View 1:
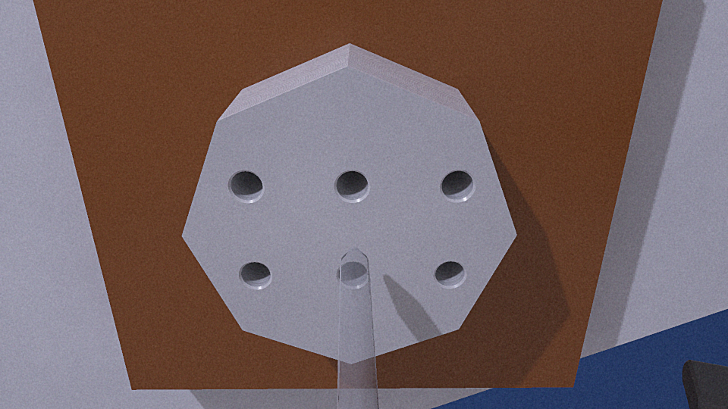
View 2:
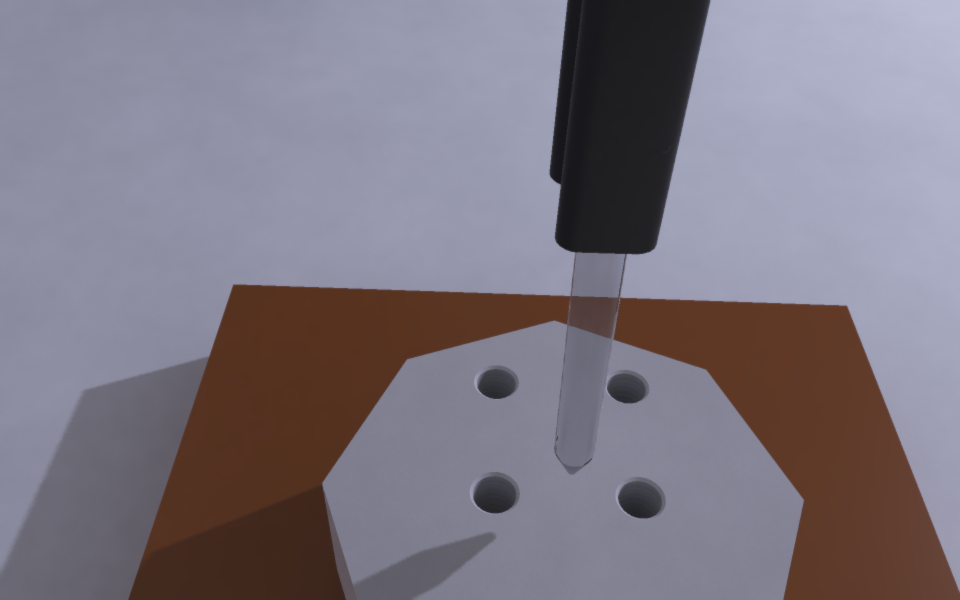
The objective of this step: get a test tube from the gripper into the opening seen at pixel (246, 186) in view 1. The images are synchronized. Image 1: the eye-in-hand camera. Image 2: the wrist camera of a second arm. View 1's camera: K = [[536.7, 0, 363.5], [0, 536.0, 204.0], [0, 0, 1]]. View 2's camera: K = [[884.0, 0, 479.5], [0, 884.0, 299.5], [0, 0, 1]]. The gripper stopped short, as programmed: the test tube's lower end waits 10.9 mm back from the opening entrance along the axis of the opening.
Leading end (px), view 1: [354, 249]
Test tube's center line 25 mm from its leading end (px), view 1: [355, 296]
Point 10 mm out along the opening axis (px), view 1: [240, 200]
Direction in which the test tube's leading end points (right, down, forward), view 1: [-0.03, -0.46, 0.89]
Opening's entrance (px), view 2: [626, 386]
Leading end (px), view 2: [571, 470]
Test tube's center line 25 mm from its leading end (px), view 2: [580, 402]
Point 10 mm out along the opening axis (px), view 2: [632, 361]
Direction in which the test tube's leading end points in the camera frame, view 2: [0.00, 0.71, 0.71]
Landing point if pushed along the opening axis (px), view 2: [567, 497]
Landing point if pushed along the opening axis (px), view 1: [354, 233]
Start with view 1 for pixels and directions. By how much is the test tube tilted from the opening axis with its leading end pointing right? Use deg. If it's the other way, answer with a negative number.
-1
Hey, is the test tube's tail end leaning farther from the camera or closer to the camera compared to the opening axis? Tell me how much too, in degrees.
1° farther
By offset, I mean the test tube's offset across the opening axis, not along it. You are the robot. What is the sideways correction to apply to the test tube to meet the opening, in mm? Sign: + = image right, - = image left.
-38.5 mm
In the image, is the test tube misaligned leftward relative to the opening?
No
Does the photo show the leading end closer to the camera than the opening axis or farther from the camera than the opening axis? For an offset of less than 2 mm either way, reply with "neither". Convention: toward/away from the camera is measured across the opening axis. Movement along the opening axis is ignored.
Farther
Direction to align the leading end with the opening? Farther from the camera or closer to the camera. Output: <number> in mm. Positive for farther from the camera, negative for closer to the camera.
-8.8
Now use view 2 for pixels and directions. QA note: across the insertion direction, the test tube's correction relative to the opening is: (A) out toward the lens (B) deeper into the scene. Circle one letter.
B
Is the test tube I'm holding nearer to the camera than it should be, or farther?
It's nearer than it should be.
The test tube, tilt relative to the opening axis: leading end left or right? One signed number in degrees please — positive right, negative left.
1
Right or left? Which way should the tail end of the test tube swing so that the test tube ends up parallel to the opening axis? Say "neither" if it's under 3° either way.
neither
